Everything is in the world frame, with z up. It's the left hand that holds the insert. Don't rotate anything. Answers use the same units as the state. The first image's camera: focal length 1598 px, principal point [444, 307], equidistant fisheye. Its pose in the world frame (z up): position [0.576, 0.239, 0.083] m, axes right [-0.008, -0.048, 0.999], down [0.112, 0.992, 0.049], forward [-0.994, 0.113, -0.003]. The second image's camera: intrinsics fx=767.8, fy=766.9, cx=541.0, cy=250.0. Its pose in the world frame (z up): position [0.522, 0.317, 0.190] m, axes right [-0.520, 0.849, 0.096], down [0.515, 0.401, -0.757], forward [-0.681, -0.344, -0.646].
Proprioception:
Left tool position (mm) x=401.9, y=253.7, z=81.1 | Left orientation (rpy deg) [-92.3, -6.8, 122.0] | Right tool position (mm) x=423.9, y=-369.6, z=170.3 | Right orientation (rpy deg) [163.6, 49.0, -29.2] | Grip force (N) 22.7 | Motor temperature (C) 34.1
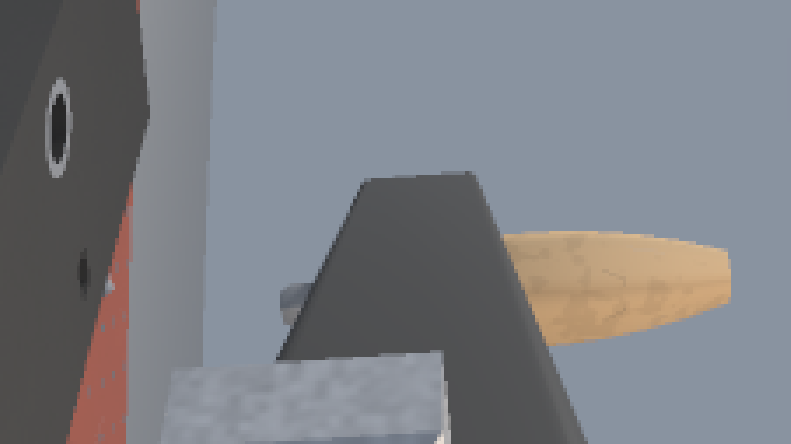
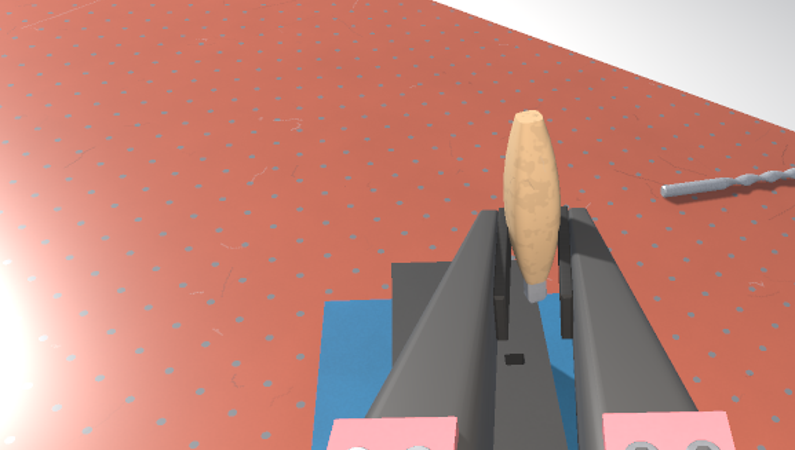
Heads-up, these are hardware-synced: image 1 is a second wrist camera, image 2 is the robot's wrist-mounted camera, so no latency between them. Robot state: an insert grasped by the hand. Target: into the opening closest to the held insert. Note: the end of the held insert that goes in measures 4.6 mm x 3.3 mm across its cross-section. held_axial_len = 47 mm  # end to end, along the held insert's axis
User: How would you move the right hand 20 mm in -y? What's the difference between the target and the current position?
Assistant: x=0.0, y=-20.0, z=0.0
